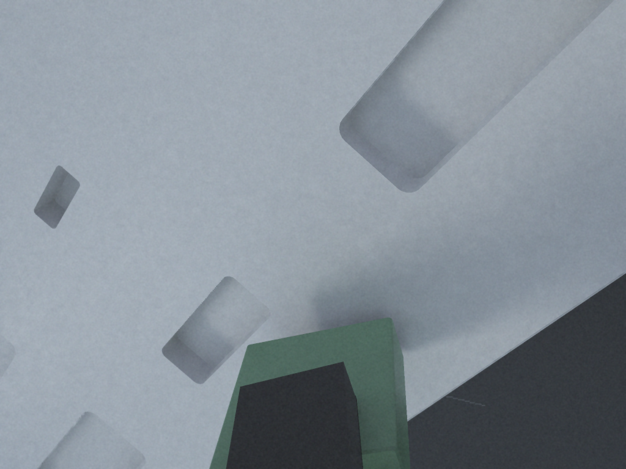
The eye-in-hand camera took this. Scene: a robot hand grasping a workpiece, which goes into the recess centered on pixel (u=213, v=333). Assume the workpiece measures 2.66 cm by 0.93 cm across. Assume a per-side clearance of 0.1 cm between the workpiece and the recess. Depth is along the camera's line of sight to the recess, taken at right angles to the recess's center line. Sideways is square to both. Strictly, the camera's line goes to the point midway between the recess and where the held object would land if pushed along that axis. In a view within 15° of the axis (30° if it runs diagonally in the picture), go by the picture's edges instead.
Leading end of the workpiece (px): (324,351)
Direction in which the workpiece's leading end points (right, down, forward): [0.09, -0.44, 0.89]
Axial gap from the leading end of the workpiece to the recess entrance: 4.2 mm
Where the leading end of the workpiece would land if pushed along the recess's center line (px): (331,337)
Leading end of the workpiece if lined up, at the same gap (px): (203,345)
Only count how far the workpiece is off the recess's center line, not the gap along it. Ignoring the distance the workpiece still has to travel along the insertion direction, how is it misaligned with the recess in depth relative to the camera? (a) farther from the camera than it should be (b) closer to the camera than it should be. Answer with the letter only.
b
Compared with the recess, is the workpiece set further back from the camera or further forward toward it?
Further forward
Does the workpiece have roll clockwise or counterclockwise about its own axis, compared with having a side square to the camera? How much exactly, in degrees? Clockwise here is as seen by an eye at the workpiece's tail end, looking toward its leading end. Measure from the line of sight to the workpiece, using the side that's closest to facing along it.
22.1 degrees counterclockwise
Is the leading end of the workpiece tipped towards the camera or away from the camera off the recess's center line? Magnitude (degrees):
7.3 degrees away
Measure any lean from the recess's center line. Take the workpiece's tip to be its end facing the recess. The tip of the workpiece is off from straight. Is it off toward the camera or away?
away
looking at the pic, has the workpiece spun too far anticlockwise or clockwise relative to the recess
clockwise
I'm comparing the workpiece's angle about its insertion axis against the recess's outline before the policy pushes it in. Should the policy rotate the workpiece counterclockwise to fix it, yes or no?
Yes.
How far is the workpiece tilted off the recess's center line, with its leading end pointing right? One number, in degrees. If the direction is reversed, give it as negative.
-11.5
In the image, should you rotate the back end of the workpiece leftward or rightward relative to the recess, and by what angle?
Leftward, 11.5°
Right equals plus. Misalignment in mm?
19.2 mm
